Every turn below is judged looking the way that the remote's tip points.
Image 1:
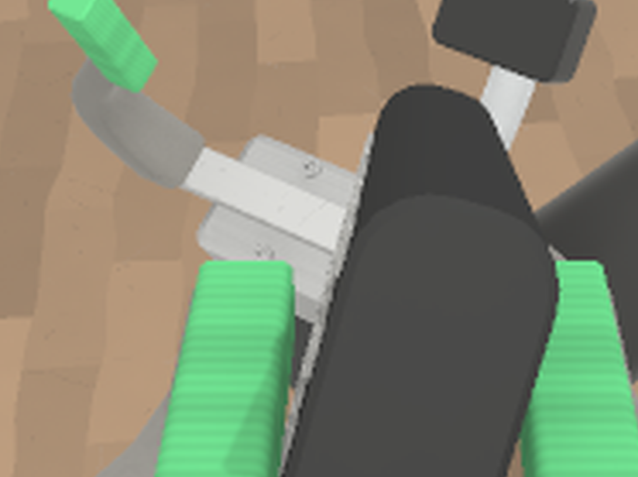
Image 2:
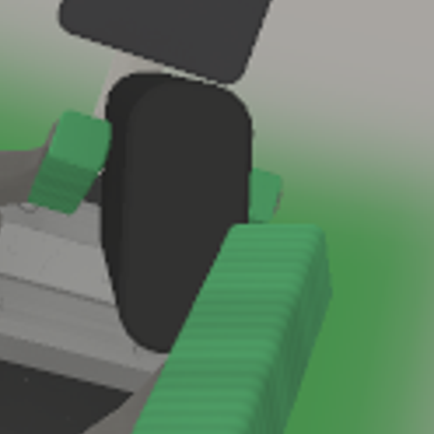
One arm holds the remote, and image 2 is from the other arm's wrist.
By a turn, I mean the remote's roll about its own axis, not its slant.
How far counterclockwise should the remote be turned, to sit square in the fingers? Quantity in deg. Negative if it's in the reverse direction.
+16.1
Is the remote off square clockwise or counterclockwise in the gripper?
Clockwise
